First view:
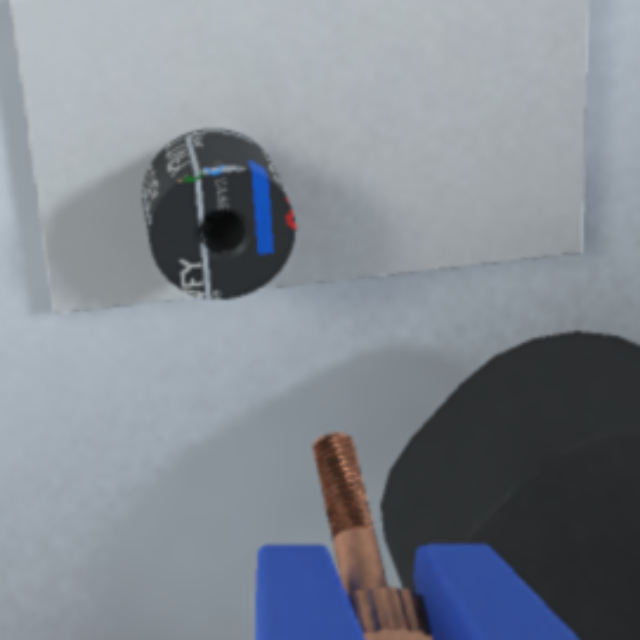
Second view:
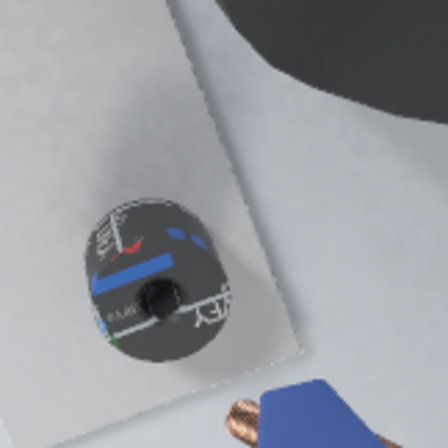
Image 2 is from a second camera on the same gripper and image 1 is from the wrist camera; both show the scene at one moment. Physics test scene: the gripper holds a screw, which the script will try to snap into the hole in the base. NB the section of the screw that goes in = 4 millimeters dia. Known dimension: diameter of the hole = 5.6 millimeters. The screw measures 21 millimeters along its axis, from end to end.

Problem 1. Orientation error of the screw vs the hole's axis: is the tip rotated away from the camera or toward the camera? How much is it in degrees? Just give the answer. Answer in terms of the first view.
24° toward
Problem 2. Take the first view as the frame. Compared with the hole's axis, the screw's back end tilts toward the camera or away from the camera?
away
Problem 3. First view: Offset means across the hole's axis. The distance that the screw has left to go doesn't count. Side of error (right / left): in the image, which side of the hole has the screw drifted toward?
Right
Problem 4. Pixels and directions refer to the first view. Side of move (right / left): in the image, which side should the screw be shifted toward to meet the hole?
Left
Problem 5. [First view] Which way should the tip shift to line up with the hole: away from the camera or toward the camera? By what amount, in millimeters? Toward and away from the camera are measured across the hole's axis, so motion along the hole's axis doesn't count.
6 mm toward
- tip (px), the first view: (332, 443)
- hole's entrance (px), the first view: (222, 234)
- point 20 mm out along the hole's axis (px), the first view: (245, 311)
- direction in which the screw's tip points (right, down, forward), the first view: [-0.07, -0.73, 0.68]
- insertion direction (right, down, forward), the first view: [-0.02, -0.38, 0.92]
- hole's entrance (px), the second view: (161, 300)
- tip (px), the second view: (241, 417)
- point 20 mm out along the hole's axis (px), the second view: (185, 379)
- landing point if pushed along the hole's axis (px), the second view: (181, 252)
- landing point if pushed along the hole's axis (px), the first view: (269, 263)
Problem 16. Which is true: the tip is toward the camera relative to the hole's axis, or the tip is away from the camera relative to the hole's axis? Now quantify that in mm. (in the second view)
6 mm toward
